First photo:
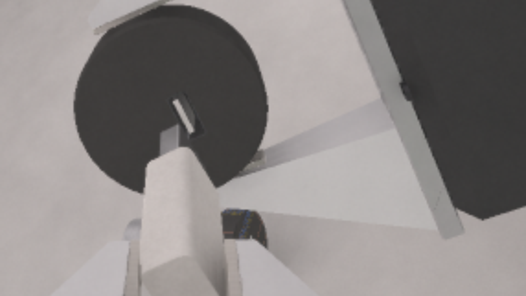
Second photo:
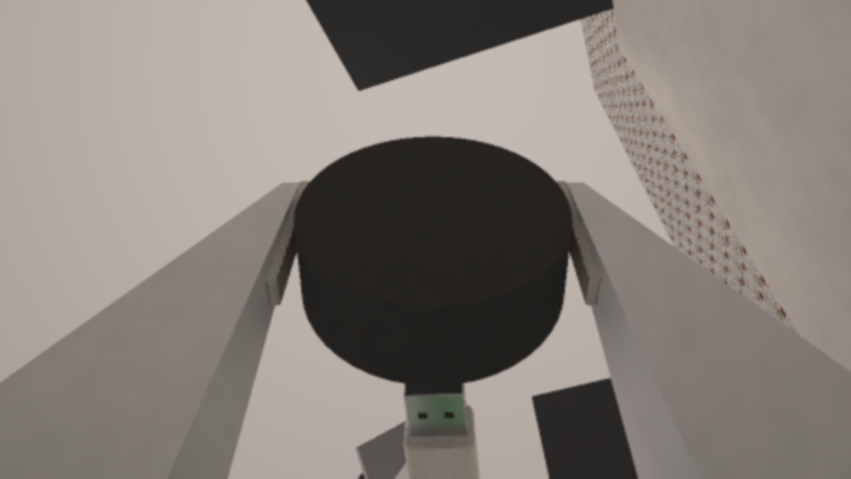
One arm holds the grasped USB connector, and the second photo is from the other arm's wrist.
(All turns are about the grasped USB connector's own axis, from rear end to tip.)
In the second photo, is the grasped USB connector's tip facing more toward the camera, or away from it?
toward
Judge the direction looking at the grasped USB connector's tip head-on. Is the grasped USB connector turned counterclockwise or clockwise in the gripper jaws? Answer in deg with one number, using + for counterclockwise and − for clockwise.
-28
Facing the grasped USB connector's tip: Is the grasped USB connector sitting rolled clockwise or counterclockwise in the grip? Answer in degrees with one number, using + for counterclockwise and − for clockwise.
-28
